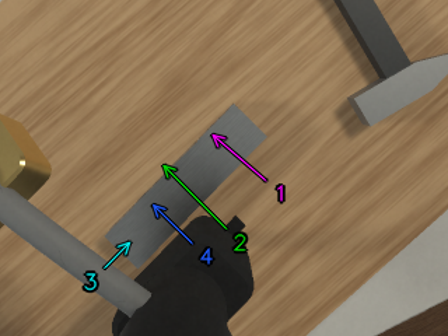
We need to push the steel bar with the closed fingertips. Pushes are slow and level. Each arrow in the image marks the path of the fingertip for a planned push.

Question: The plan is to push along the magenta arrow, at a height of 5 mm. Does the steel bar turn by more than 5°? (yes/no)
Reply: yes
